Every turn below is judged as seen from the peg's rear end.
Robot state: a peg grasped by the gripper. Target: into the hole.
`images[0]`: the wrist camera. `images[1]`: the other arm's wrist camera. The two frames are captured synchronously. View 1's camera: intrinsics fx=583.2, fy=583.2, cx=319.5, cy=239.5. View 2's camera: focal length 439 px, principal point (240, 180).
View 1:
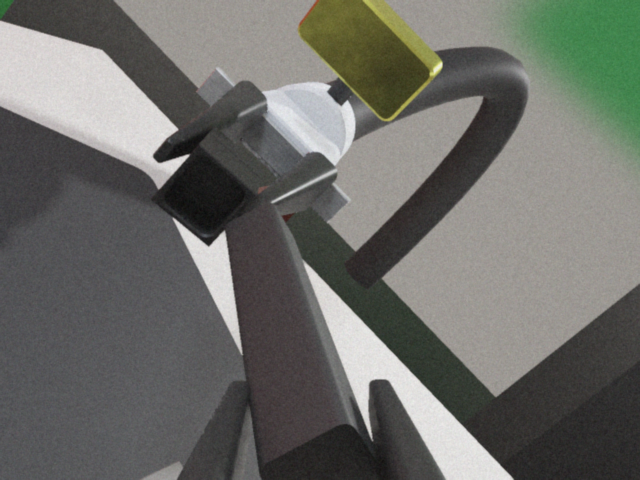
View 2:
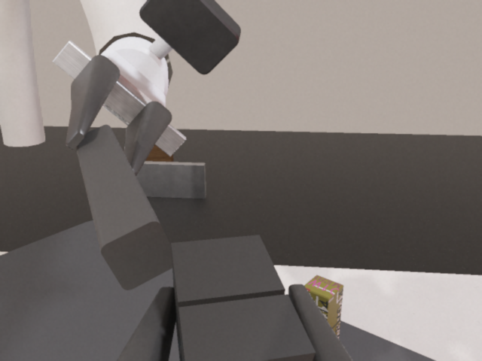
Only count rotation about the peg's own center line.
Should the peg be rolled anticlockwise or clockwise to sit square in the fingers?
Clockwise
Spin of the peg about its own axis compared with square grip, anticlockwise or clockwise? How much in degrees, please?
Anticlockwise, 26°
